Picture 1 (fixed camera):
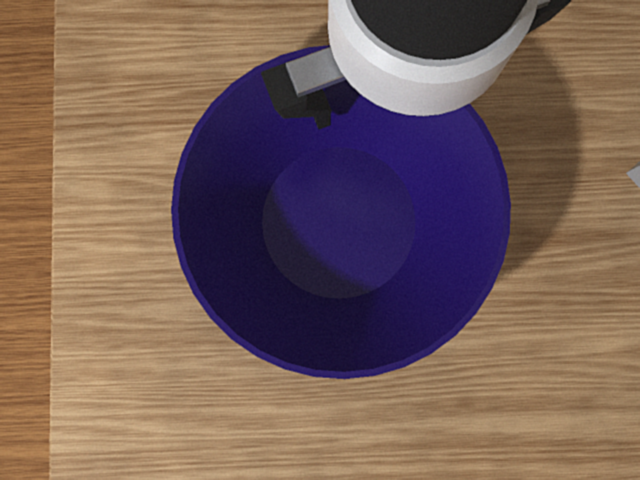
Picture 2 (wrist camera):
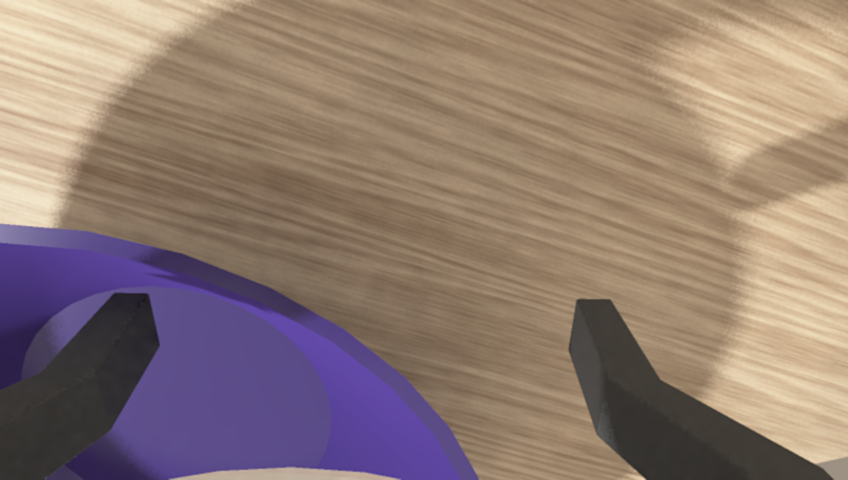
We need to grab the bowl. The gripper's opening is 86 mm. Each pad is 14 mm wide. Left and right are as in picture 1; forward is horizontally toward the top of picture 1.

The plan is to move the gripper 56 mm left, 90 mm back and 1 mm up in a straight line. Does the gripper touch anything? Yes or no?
Yes
